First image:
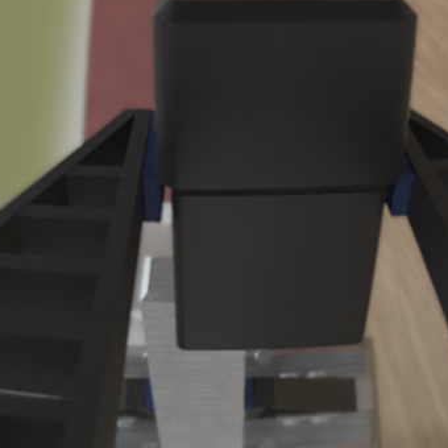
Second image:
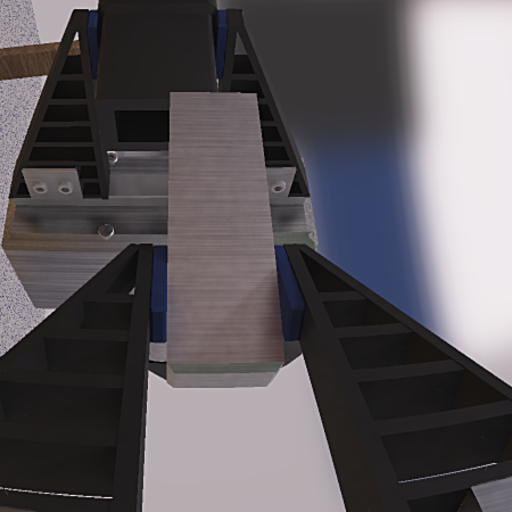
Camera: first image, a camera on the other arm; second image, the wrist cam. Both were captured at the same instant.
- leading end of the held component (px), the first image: (192, 274)
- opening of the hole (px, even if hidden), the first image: (266, 303)
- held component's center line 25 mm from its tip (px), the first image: (198, 365)
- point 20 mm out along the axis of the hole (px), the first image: (260, 391)
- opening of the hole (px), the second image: (156, 126)
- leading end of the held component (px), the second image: (211, 107)
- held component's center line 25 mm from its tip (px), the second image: (216, 214)
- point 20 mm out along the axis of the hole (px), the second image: (156, 209)
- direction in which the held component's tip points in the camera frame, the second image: [0.00, -0.77, 0.64]
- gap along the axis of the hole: 2.9 mm
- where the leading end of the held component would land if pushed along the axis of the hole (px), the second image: (210, 96)
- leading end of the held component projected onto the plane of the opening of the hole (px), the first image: (192, 260)
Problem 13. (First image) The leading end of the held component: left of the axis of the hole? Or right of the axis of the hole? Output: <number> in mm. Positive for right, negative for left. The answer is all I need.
-11.3
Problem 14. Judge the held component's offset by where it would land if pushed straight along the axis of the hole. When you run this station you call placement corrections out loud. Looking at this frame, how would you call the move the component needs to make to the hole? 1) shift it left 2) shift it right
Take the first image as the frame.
2
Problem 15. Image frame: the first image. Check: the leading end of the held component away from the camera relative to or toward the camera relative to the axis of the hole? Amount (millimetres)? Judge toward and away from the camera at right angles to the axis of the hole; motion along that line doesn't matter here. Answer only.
10.5 mm away
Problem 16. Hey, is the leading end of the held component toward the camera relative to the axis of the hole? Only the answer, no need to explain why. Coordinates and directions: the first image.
no
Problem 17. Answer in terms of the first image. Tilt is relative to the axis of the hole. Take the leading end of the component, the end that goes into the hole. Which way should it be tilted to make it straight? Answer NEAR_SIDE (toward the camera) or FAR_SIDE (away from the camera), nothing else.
FAR_SIDE
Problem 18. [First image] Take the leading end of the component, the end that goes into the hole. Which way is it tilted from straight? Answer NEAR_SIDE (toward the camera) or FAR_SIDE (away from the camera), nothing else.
NEAR_SIDE
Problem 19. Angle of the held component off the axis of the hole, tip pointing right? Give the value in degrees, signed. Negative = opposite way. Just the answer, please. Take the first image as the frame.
-1
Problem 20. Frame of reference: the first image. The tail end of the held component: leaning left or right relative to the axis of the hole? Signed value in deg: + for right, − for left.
1
